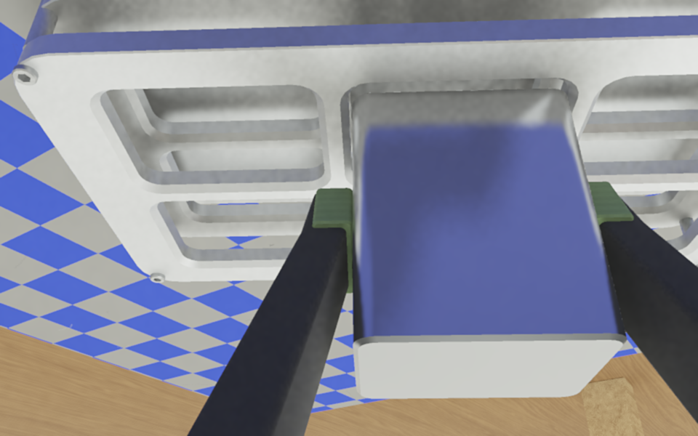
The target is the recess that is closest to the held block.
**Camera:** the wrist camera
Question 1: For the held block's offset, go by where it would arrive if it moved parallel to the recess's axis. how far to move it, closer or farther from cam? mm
farther, 0.7 mm
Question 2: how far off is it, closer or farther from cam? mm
closer, 0.7 mm
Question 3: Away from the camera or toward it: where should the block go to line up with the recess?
Away from it
